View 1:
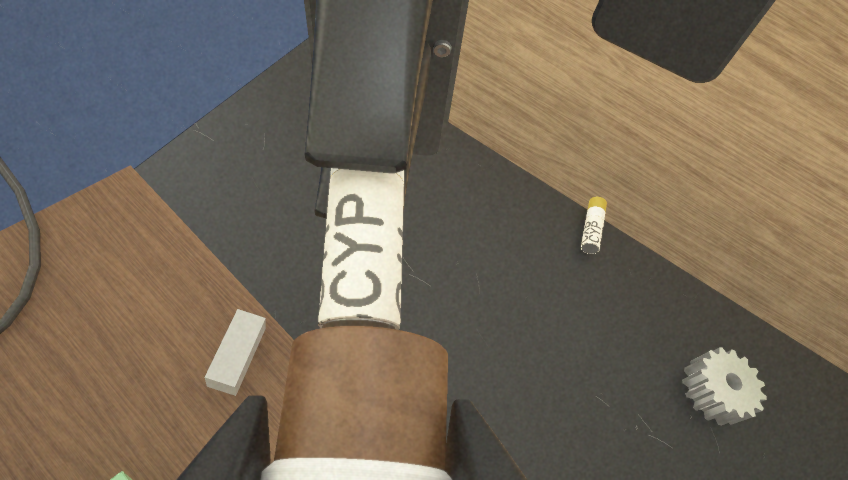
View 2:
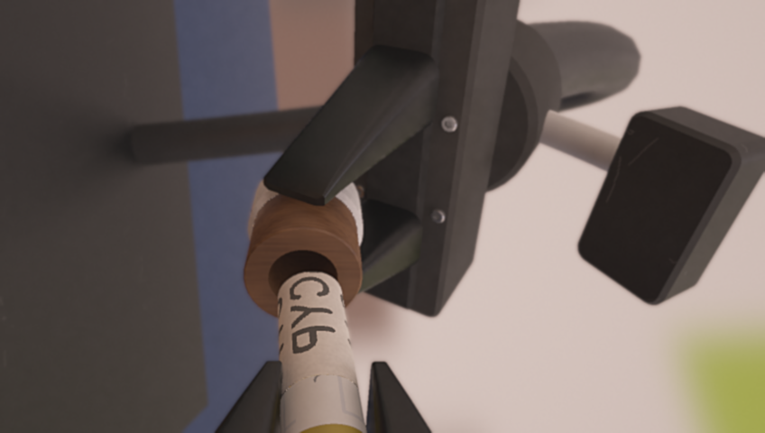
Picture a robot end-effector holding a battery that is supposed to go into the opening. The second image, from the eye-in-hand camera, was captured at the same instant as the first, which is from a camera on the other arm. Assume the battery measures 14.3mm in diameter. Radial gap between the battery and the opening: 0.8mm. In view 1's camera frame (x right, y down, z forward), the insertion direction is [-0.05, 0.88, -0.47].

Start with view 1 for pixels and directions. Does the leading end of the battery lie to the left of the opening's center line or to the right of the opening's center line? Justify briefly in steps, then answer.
Leading end at (359, 328), opening at (370, 350)
Gap along the axis ≈ 3.3 mm
Pushed straight in, it lands at (357, 347)
Its miss has a component of 13.8 px to the left
Scale that way ≈ 5.79 px/mm
Offset = 13.8 / 5.79 = 2.4 mm
Answer: Left
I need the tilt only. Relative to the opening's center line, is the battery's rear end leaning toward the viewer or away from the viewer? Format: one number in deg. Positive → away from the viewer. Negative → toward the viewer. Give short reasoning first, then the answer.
Leading end at (359, 328)
20 mm back along its center line: (364, 224)
If it were straight, that would be at (369, 228)
The difference has a component of 4.3 px toward the viewer
At about 2.5 px/mm, that's 4.3 / 2.5 = 1.7 mm
Its rear end leans asin(1.7 / 20) = 5° that way, so its leading end points away from the viewer
Answer: -5
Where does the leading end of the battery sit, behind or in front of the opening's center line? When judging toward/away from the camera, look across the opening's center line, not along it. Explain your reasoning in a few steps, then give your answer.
View 1: leading end at (359, 328), opening at (370, 350)
View 2: leading end at (310, 295), opening at (303, 278)
Let g be the gap along the axis, d the offset away from view 1's camera, and s the offset to the right in view 1
s ≈ -2.4 mm
In view 1 it looks 3.6 mm out along the axis: 0.96 g - 0.28 d = 3.6
In view 2 it looks 1.7 mm across the axis (right is positive): -1.0 d - 0.09 s = 1.7
Solving: g = 3.3 mm, d = -1.5 mm
Answer: In front
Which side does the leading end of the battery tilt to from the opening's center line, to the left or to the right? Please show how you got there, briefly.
Leading end at (359, 328)
20 mm back along its center line: (364, 224)
If it were straight, that would be at (369, 228)
The difference has a component of 4.7 px to the left
At about 5.29 px/mm, that's 4.7 / 5.29 = 0.9 mm
Its rear end leans asin(0.9 / 20) = 3° that way, so its leading end points to the right
Answer: Right
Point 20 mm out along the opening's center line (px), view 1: (379, 248)
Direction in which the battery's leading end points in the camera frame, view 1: [-0.01, 0.92, -0.39]
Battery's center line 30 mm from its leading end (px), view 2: (321, 408)
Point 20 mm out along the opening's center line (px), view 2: (299, 340)
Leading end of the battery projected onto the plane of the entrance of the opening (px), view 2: (310, 286)
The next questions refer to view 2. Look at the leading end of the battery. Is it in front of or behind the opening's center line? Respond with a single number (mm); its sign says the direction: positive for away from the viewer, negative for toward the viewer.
2.3
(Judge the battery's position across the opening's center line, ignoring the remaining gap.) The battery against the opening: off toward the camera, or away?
away
